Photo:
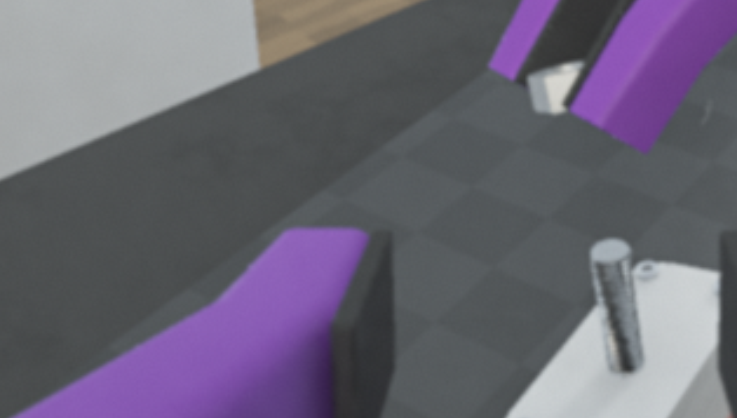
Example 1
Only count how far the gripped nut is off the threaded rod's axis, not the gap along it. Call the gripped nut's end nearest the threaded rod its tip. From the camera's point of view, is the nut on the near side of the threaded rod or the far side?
The near side.
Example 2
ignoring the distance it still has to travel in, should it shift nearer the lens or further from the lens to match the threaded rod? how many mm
further from the lens, 2 mm
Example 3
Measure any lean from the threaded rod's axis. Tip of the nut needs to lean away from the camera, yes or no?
Yes
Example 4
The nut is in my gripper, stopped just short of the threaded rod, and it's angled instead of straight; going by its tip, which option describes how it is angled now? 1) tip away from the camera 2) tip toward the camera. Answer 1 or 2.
2
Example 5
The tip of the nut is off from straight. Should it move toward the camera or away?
away
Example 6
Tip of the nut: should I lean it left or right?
Left.
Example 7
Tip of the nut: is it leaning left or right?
Right.
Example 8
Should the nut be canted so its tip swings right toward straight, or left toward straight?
Left
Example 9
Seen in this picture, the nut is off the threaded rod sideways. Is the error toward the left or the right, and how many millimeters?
Toward the left, 3 mm
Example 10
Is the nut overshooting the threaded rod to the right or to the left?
left
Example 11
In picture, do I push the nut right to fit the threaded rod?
Yes
